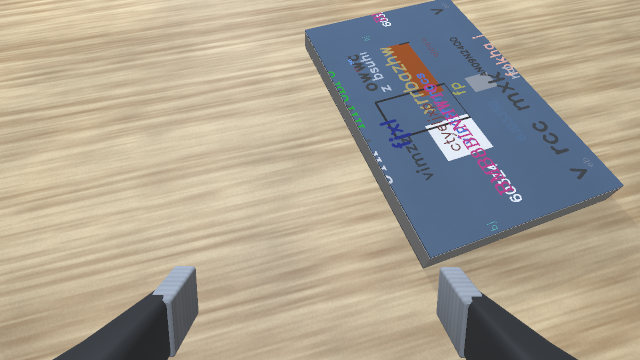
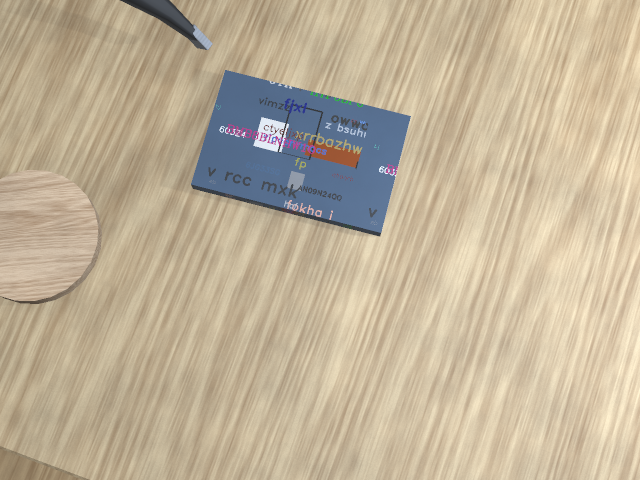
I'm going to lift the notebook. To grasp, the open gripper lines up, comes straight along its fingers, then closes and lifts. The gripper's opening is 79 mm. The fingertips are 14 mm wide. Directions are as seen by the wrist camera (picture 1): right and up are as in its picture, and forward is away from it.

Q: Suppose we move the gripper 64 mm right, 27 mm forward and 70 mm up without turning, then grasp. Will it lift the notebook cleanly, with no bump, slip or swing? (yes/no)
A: no

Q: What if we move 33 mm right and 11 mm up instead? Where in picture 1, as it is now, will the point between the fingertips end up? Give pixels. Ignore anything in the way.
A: [419, 257]

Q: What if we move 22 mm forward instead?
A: [318, 274]
